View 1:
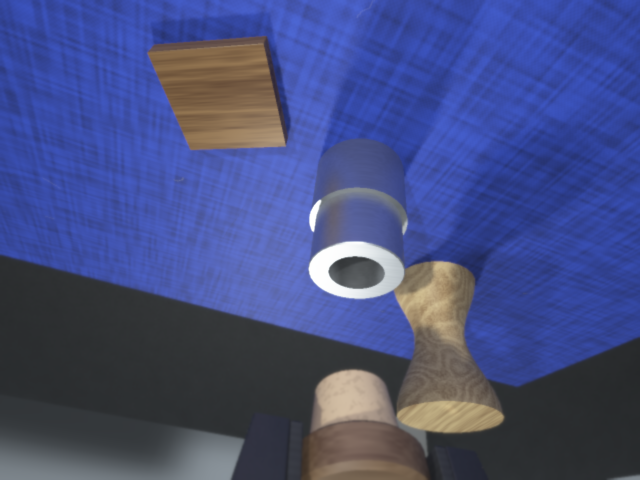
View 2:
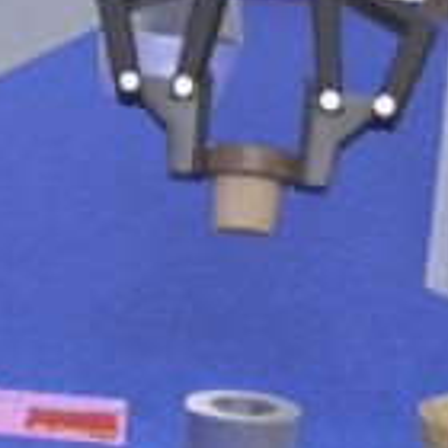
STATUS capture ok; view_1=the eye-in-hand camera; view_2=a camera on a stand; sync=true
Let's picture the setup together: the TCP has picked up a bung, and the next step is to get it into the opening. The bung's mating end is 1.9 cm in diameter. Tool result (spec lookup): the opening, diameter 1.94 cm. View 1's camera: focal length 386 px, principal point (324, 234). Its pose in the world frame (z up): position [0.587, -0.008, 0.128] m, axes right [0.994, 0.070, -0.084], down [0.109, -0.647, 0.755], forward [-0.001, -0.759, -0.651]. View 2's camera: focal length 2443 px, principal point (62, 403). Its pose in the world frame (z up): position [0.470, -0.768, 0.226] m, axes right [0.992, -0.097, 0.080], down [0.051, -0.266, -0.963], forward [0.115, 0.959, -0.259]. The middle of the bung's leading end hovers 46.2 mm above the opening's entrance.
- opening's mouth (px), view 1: (356, 273)
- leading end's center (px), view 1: (351, 394)
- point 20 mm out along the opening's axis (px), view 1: (354, 326)
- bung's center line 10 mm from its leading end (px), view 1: (354, 436)
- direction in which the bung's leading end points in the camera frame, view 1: [-0.01, -0.51, 0.86]
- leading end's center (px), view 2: (242, 231)
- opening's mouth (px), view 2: (243, 405)
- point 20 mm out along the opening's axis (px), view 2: (251, 336)
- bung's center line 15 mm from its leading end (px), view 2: (248, 179)
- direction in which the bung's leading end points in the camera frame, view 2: [-0.12, 0.99, -0.07]
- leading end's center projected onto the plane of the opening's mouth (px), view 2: (226, 389)
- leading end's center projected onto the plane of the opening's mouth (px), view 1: (357, 240)
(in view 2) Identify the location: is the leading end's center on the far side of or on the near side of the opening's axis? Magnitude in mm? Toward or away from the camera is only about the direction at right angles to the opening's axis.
16.6 mm to the far side
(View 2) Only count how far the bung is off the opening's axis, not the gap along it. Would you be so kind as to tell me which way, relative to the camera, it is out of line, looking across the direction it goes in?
Away from the camera
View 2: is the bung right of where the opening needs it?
no
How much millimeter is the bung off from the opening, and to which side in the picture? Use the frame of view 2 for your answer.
5.3 mm to the left
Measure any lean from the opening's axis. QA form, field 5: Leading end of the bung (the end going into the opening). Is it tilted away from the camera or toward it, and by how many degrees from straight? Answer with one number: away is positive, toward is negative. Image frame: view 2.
-19°
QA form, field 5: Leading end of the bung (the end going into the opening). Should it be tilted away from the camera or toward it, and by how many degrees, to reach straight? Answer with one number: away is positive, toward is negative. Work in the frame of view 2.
19°
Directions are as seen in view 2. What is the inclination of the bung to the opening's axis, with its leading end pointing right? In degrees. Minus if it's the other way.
-1
